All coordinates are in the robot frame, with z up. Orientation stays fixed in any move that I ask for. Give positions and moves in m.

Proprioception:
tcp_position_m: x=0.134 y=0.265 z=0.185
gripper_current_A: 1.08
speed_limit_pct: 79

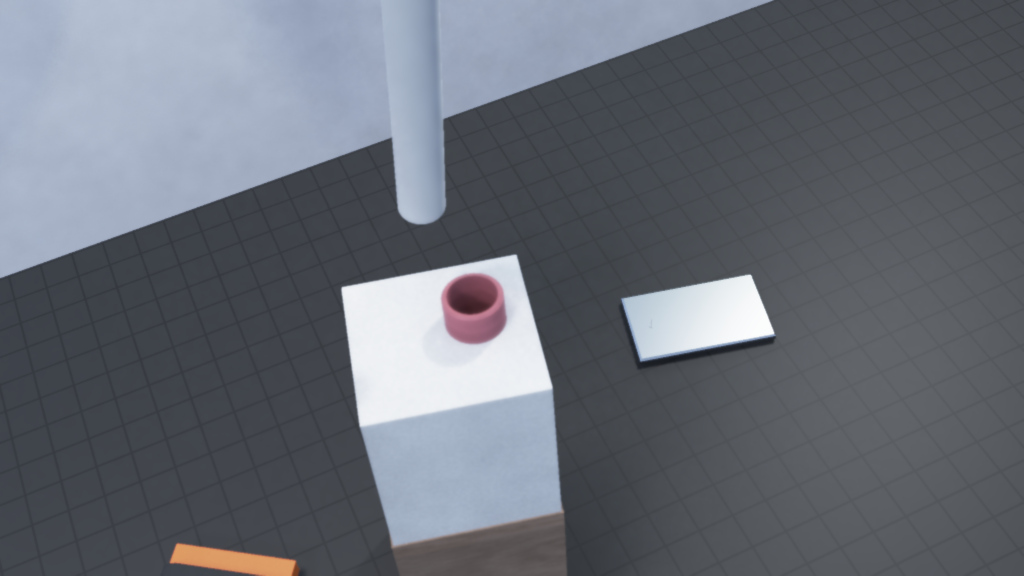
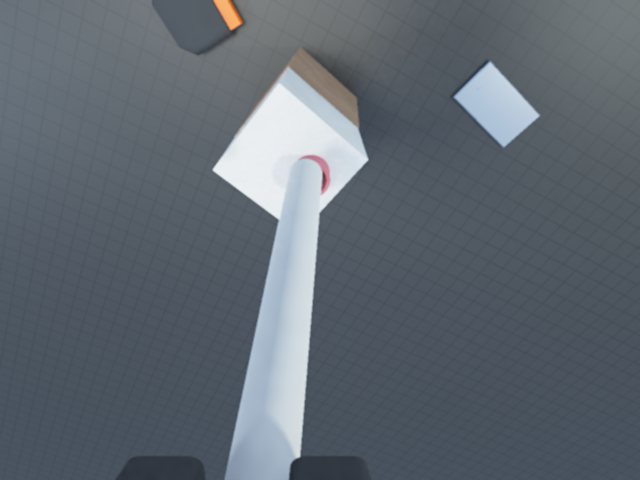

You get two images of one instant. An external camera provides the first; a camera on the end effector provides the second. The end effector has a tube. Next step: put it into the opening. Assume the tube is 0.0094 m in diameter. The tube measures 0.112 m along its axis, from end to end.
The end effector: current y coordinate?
0.265
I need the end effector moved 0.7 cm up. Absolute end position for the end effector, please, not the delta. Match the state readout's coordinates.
x=0.134 y=0.265 z=0.192
